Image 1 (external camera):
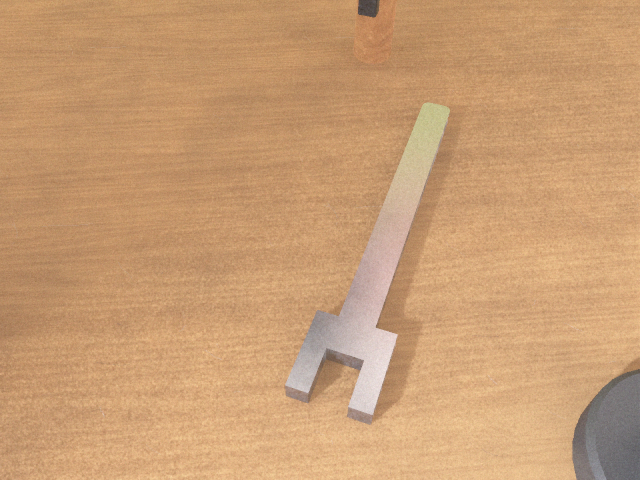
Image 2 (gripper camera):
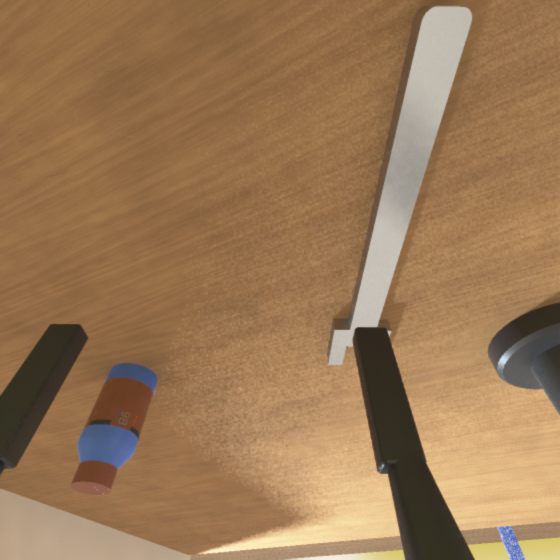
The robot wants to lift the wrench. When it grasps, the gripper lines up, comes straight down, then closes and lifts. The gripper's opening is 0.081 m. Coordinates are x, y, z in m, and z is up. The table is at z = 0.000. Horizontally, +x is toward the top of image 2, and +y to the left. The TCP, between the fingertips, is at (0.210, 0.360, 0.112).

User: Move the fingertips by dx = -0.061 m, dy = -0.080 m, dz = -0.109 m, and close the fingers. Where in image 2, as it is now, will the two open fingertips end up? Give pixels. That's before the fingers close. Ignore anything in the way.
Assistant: (312, 265) and (434, 266)

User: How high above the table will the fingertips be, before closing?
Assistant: 0.003 m

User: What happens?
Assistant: It's held firmly, and lifts cleanly.
